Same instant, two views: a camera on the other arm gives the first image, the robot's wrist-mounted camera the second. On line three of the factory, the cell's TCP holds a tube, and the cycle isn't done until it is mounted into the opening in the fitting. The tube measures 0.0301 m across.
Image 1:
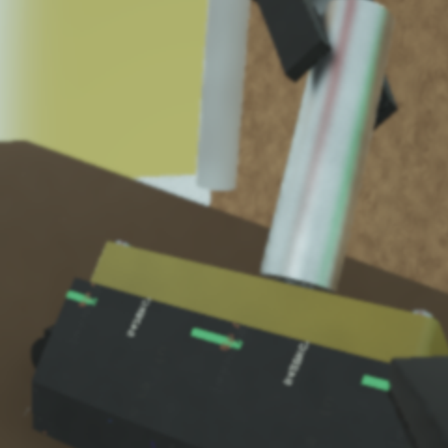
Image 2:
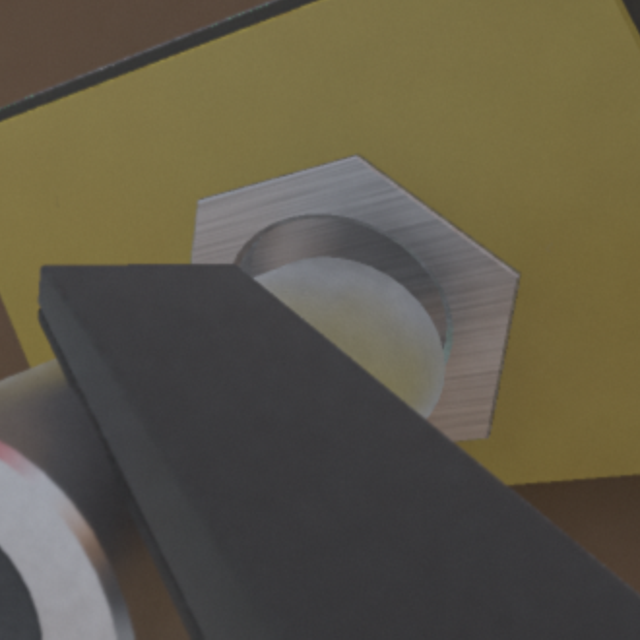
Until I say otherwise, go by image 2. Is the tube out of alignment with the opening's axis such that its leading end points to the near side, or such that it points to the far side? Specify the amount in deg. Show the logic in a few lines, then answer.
Leading end at (336, 350)
50 mm back along its center line: (230, 423)
If it were straight, that would be at (250, 496)
The difference has a component of 46.6 px to the near side
At about 6.69 px/mm, that's 46.6 / 6.69 = 7.0 mm
Its rear end leans asin(7.0 / 50) = 8° that way, so its leading end points to the far side
Answer: Far side, 8°
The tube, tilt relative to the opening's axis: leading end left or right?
Right
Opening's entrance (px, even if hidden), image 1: (290, 318)
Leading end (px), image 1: (297, 283)
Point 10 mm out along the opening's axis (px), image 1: (299, 293)
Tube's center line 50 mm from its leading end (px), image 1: (327, 159)
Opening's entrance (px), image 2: (332, 312)
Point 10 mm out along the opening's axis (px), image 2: (319, 333)
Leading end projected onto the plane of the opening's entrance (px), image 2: (354, 319)
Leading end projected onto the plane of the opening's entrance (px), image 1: (285, 317)
